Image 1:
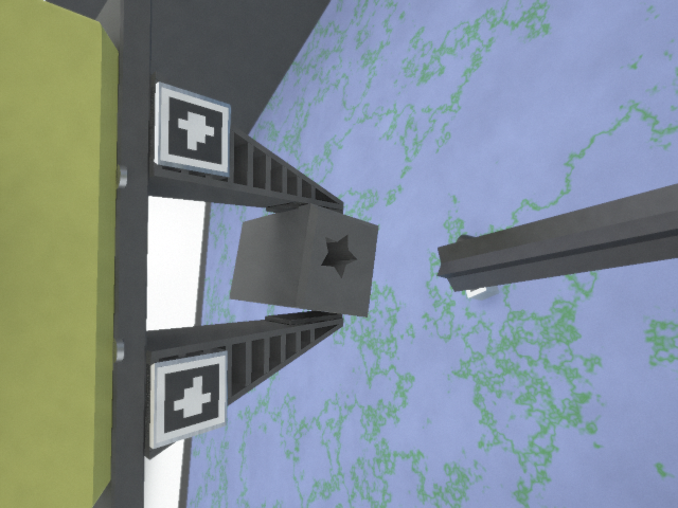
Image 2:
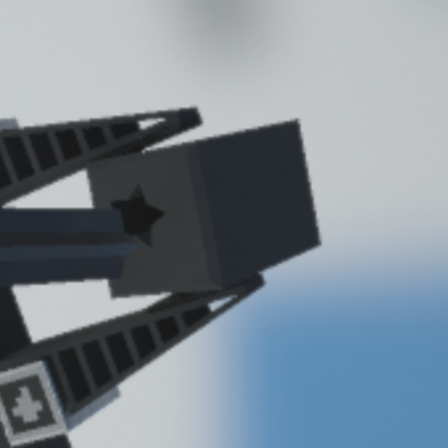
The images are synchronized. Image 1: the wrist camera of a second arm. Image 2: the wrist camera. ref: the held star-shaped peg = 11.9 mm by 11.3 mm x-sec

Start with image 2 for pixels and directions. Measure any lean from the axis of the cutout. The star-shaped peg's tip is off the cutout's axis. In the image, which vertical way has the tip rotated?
Down
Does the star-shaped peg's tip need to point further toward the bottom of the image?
No
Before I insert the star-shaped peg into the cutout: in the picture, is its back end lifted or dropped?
Lifted
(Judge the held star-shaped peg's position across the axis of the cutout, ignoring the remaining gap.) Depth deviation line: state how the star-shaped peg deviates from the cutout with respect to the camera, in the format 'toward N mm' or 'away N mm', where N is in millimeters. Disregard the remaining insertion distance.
toward 12.5 mm
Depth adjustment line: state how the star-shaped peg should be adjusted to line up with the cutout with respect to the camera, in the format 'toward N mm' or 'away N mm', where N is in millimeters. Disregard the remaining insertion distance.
away 12.5 mm
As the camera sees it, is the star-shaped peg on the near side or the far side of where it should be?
the near side
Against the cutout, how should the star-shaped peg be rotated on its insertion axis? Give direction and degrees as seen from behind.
Anticlockwise 5°
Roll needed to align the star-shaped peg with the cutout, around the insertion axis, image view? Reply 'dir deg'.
ccw 5
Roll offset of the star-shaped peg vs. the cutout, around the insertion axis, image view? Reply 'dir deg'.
cw 5
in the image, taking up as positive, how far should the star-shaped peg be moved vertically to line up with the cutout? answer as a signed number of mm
+3.5 mm
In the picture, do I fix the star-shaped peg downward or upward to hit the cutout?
Fix it upward in the picture.
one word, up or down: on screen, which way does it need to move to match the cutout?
up
